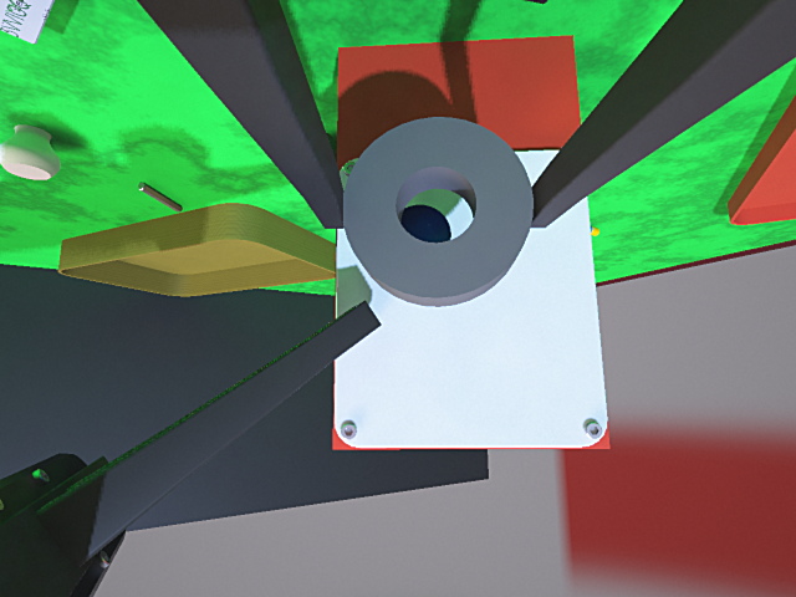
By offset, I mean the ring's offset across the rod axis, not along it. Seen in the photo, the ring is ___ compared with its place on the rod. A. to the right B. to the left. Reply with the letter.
A

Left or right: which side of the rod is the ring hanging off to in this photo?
right

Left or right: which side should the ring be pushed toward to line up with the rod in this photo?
left
